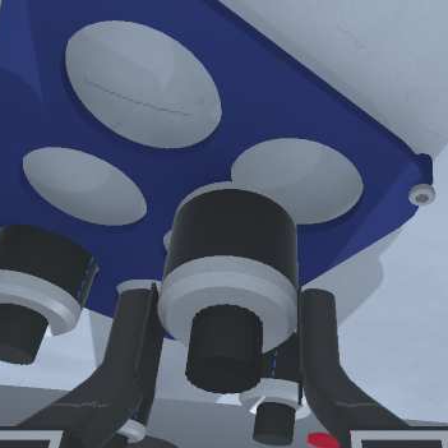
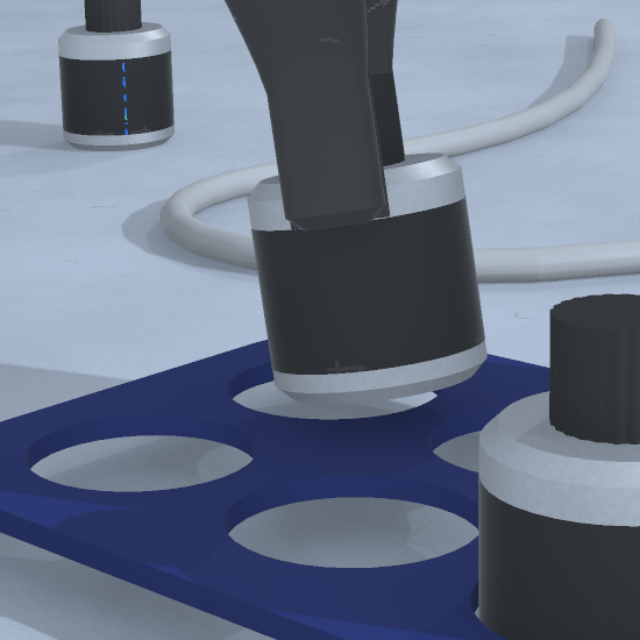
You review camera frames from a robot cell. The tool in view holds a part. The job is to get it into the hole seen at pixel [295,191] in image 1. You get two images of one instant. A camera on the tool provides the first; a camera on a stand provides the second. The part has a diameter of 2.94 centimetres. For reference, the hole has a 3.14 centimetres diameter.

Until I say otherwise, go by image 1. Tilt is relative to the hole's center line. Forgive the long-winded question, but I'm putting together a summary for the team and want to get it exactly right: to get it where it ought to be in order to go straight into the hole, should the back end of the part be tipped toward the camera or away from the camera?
Away

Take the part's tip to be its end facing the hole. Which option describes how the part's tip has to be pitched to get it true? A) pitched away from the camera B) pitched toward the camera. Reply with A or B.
B

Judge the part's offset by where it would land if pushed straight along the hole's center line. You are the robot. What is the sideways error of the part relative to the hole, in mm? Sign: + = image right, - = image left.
-12.5 mm

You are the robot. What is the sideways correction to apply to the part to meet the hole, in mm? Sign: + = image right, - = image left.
+12.5 mm

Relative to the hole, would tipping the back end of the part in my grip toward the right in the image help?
No

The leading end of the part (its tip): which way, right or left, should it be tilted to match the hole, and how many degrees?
Right, 5°

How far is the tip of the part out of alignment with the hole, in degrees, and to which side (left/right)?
5 degrees, left

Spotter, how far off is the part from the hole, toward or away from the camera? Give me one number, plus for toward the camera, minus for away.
-10.2 mm

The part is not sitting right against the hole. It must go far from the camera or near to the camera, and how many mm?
Near to the camera, by 10.2 mm.

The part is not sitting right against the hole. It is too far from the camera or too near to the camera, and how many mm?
Too far from the camera, by 10.2 mm.
